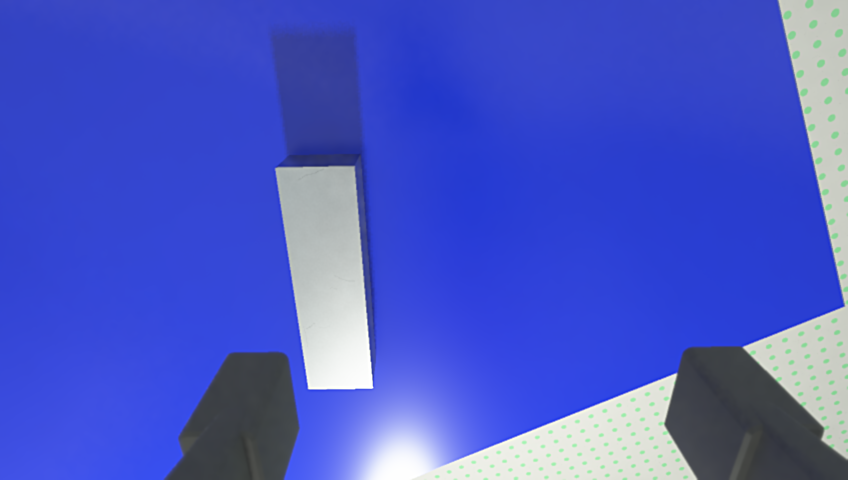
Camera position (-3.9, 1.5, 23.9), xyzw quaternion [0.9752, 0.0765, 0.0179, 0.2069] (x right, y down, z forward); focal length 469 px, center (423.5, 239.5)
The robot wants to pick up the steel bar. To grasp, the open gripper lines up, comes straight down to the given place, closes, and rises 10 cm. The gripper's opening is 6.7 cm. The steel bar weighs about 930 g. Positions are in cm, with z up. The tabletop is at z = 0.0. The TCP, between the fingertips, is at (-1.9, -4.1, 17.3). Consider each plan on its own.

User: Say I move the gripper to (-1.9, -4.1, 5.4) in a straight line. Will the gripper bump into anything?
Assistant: No

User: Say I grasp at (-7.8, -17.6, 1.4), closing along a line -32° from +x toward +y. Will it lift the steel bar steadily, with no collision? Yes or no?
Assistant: No

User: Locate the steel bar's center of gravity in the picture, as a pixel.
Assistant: (333, 278)

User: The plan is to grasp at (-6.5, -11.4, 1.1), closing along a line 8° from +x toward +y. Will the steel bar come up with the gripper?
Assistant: Yes.

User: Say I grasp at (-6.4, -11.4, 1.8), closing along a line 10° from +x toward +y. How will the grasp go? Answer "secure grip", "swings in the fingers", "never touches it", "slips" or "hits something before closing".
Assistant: secure grip

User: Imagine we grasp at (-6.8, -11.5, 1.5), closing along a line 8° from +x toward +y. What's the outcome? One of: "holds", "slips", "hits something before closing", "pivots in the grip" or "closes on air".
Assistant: holds

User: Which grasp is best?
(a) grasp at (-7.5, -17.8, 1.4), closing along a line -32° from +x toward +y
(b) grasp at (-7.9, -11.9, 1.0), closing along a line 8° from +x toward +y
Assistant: (b)

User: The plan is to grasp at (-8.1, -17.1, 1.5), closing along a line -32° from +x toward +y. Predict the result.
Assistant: It slips out as the fingers close.

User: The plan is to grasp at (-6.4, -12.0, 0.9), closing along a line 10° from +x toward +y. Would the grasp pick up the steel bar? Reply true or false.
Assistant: true

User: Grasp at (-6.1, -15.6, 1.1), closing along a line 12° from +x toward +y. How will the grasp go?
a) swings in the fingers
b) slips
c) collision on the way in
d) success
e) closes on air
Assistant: a

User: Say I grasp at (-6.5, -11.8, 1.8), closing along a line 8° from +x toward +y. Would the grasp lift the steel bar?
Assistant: Yes.
